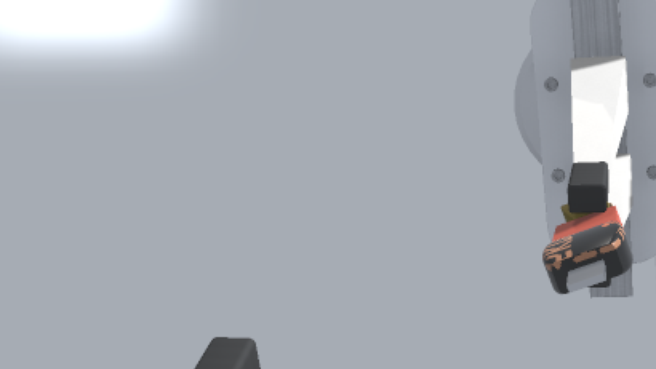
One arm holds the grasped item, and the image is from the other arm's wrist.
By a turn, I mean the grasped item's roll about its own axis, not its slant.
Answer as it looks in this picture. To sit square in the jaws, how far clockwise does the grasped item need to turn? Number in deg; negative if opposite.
17
